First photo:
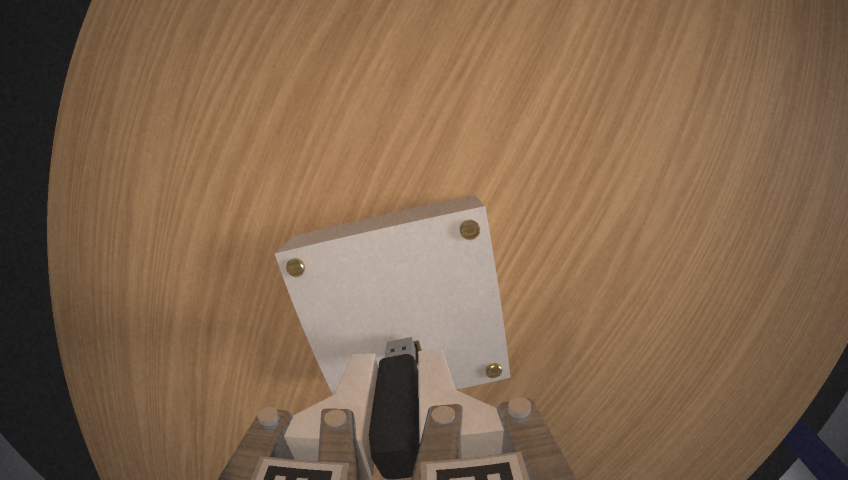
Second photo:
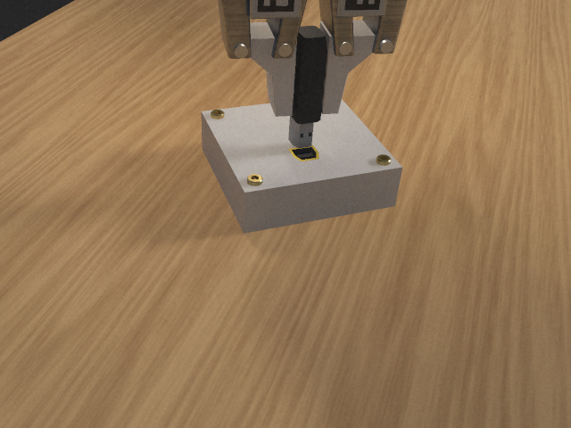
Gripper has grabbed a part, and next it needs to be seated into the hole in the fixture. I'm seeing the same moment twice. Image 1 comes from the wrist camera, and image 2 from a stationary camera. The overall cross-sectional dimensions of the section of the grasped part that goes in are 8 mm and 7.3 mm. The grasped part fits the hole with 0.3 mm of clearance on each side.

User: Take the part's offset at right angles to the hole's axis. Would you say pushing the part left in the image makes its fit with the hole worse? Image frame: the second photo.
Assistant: Yes
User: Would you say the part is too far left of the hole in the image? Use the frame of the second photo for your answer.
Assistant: Yes
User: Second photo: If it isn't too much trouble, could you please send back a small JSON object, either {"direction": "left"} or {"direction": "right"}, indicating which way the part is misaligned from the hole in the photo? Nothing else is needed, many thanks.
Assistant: {"direction": "left"}
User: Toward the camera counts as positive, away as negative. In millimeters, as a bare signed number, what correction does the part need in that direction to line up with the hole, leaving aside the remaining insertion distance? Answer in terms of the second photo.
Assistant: 4
